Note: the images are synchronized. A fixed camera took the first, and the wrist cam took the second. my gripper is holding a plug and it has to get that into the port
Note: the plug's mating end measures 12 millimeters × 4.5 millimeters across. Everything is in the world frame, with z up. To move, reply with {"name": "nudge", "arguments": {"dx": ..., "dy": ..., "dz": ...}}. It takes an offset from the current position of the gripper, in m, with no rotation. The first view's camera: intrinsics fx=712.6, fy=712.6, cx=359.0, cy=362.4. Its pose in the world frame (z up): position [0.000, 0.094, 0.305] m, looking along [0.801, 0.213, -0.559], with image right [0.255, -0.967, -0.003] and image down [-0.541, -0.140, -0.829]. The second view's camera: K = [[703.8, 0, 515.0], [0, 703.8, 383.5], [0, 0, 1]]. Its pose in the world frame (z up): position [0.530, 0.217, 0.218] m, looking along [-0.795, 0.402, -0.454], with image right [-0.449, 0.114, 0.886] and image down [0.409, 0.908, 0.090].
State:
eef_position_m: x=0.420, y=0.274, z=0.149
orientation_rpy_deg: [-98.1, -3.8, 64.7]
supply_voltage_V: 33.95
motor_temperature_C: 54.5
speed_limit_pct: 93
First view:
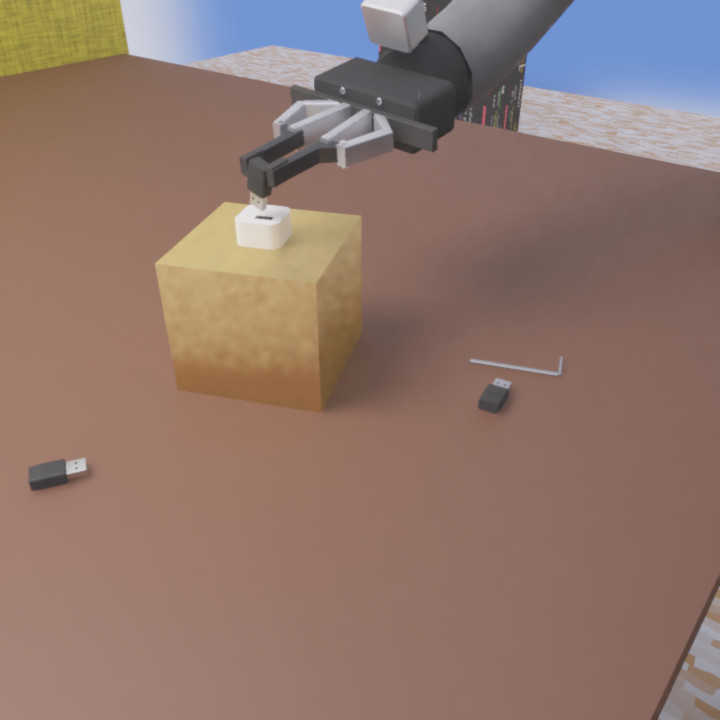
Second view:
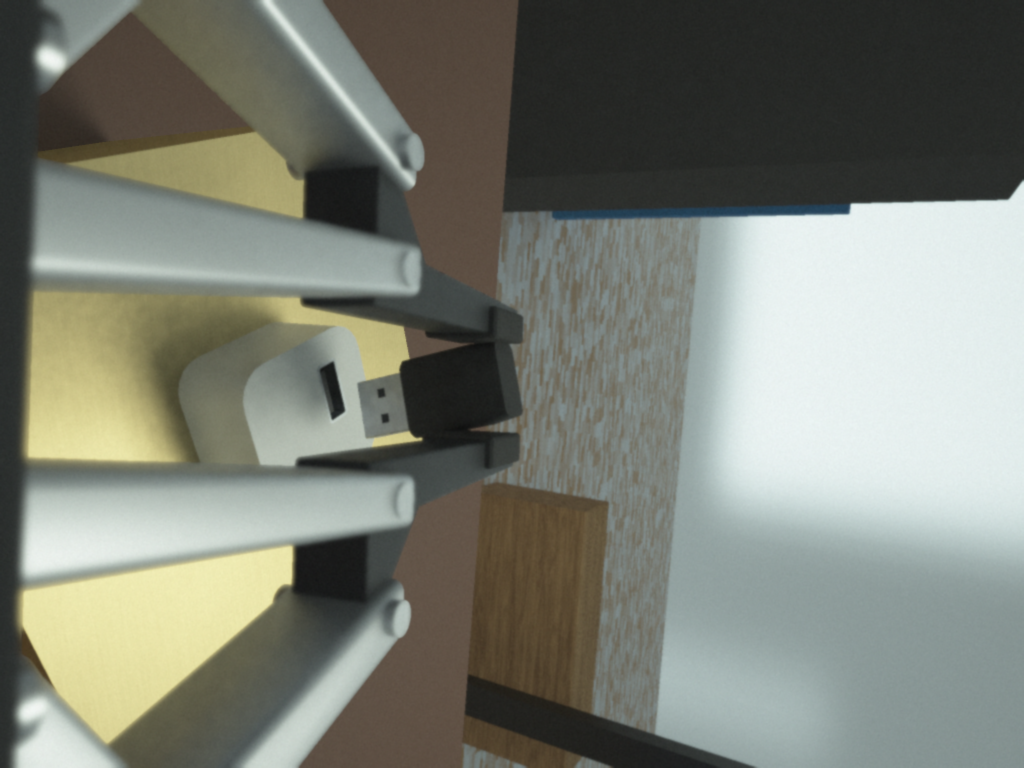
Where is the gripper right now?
x=0.420, y=0.274, z=0.149

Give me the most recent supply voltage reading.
33.95 V
